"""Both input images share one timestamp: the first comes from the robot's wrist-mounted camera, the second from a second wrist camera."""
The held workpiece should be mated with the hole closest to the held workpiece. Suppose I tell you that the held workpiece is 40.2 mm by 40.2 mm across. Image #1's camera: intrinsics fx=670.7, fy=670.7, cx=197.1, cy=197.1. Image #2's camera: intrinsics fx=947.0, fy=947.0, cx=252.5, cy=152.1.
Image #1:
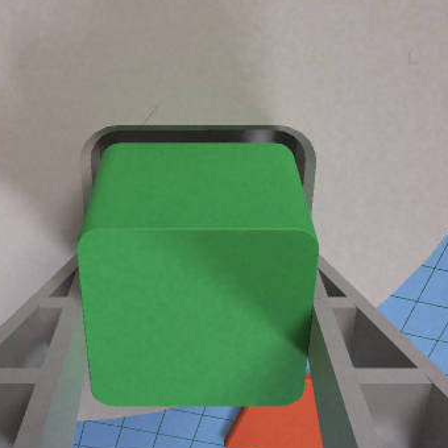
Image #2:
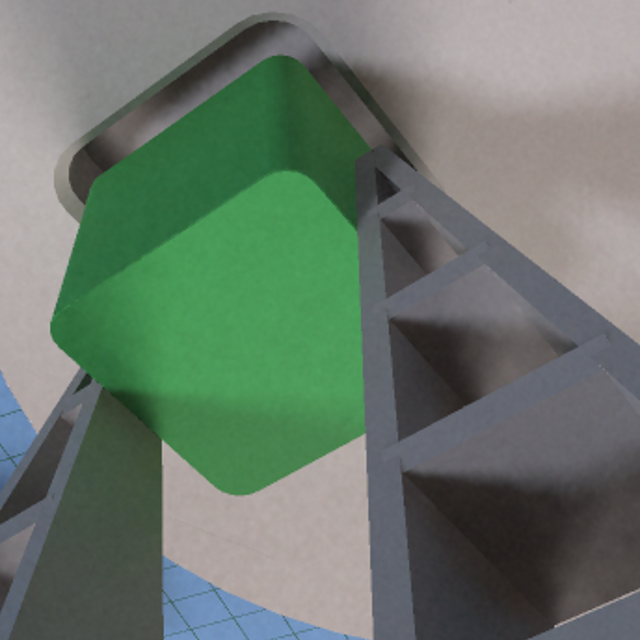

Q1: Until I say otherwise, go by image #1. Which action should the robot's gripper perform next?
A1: It's lined up and straight, so slide it straight in.
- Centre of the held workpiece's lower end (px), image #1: (197, 226)
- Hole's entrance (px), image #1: (198, 228)
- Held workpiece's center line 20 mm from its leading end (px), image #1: (197, 280)
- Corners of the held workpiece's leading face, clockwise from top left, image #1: (99, 142), (295, 142), (283, 298), (111, 298)
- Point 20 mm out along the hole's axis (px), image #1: (198, 282)
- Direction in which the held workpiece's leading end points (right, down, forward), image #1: [0.00, -0.49, 0.87]
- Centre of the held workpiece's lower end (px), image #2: (260, 210)
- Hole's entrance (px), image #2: (253, 199)
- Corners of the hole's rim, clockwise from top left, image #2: (47, 177), (283, 6), (455, 222), (229, 356)
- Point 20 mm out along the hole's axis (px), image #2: (253, 275)
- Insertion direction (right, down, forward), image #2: [0.00, -0.48, 0.87]
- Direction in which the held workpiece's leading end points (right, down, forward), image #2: [0.00, -0.48, 0.88]
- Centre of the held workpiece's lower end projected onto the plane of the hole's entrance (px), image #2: (259, 205)
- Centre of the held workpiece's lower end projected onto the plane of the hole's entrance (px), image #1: (197, 223)

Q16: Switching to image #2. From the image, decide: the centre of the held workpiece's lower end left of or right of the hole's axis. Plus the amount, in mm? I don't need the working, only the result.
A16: 1.0 mm right

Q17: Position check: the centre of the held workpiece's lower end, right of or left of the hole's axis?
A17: Right
